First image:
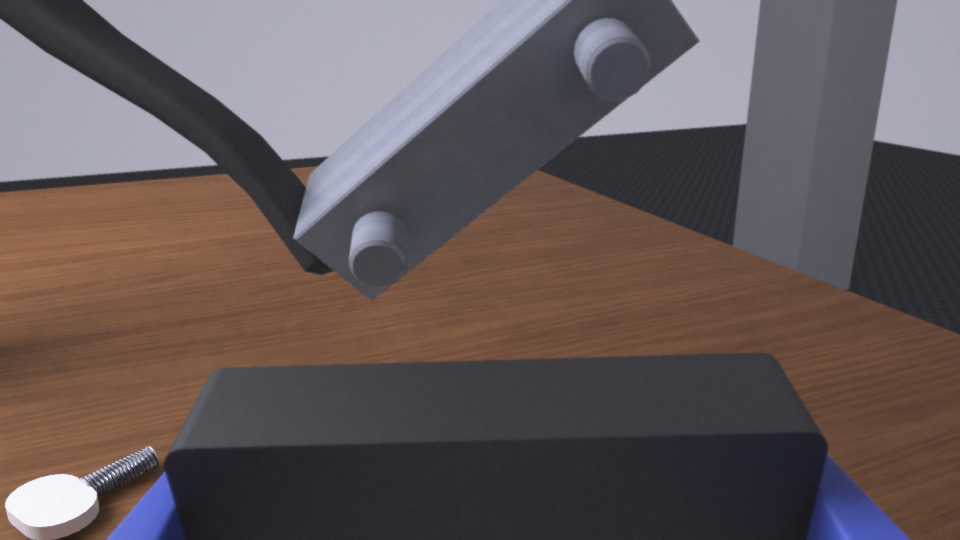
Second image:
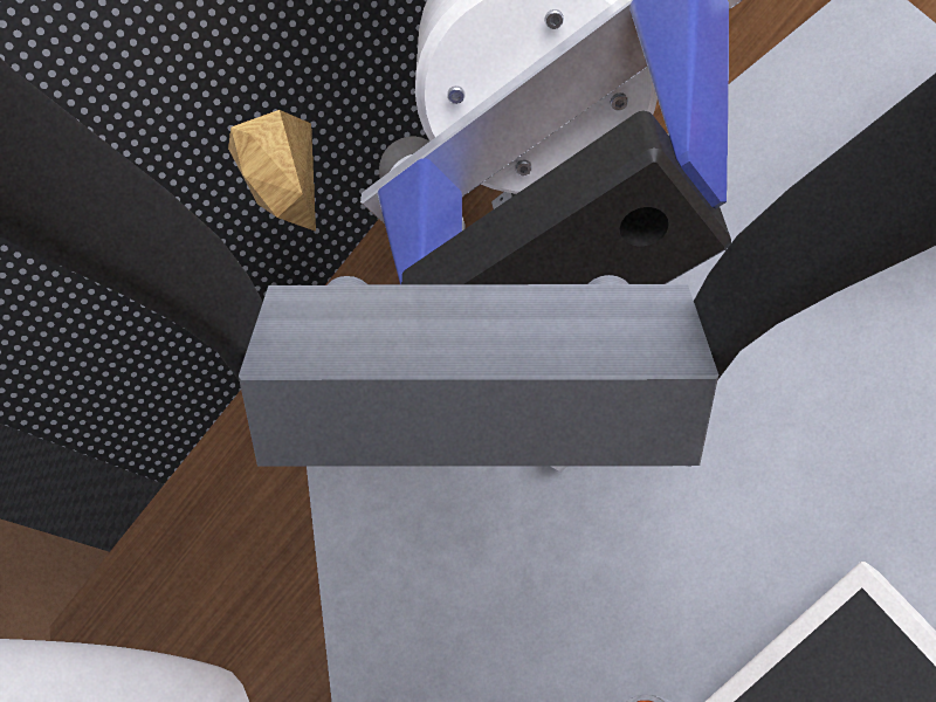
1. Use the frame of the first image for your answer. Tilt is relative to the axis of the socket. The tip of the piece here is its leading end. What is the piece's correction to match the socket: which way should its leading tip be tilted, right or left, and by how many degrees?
Left, 4 degrees

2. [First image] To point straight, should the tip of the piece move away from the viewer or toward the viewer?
toward

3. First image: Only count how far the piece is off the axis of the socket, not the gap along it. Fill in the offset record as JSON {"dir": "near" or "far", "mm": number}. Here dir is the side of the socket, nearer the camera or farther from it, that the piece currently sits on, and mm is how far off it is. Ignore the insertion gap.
{"dir": "near", "mm": 26.1}

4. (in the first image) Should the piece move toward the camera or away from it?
away
